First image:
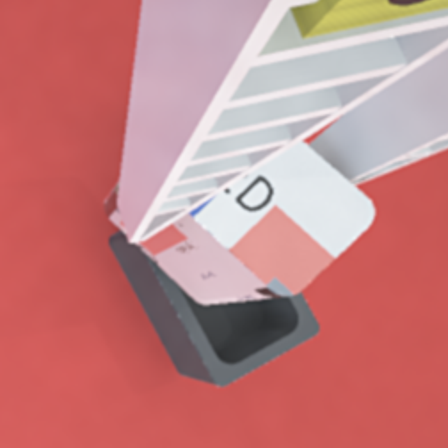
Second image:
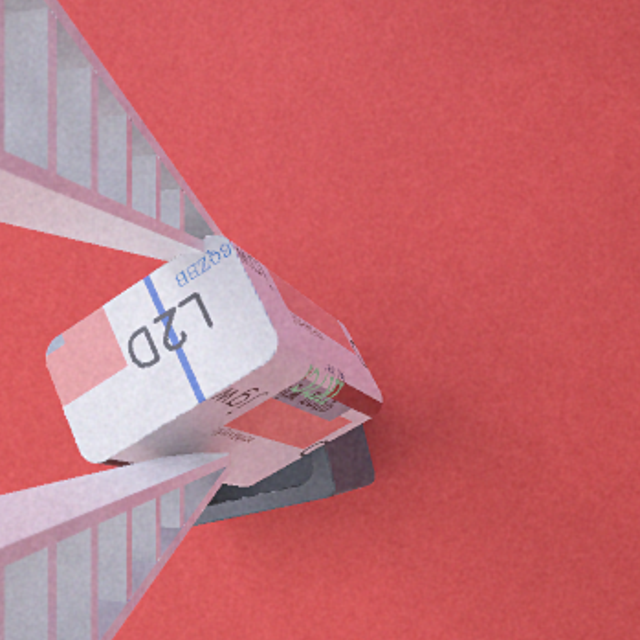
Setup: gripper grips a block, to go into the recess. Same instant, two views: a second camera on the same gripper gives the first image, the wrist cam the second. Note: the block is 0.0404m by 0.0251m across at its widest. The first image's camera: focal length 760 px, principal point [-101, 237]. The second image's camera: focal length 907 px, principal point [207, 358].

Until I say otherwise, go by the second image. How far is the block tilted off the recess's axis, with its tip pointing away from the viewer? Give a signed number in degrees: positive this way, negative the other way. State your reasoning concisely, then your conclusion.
Tip at [288, 403]
50 mm back along its center line: [192, 364]
If it were straight, that would be at [169, 412]
The difference has a component of 25.5 px toward the viewer
At about 4.58 px/mm, that's 25.5 / 4.58 = 5.6 mm
Its tail end leans asin(5.6 / 50) = 6° that way, so its tip points away from the viewer
Final answer: +6
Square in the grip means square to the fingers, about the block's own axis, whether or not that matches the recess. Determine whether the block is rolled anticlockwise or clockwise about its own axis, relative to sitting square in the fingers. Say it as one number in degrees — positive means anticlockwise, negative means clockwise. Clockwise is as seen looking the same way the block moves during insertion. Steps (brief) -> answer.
Across its tip, its midline runs from [217, 445] to [363, 359]
Square in the fingers, that would run from [209, 402] to [373, 405]
So it's rolled about 31° anticlockwise
Final answer: +31
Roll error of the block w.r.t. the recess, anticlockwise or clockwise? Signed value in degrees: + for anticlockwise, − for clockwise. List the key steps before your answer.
Across its tip, its midline runs from [217, 445] to [363, 359]
Matched to the recess, that would run from [210, 423] to [371, 382]
So it's rolled about 16° anticlockwise
Final answer: +16
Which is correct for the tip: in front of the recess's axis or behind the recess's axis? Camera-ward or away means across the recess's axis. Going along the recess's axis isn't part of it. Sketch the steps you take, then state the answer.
The second image: tip at [288, 403], recess at [229, 445]
The first image: tip at [183, 225], recess at [228, 282]
Let g be the gap along the axis, d the offset away from the second image's camera, and s the offset downward in the second image
s ≈ -8.2 mm
In the second image it looks -14.9 mm out along the axis: 0.5 g + 0.86 d + 0.03 s = -14.9
In the first image it looks -15.7 mm across the axis (down is positive): 0.94 d - 0.34 s = -15.7
Solving: g = 4.5 mm, d = -19.7 mm
Final answer: in front
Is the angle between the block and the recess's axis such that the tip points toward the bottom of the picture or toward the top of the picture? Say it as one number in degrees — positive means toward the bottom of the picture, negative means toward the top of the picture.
+9
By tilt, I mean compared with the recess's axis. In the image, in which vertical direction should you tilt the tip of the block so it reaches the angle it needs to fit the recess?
Up
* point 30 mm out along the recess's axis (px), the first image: [286, 281]
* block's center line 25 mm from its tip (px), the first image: [204, 213]
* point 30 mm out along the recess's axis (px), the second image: [160, 455]
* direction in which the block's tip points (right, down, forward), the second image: [0.43, 0.19, 0.88]
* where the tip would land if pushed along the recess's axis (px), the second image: [296, 403]
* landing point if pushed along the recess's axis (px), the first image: [176, 227]
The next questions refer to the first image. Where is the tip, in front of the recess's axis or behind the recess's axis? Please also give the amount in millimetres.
in front, 13.0 mm
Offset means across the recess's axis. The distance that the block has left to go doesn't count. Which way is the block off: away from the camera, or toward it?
toward
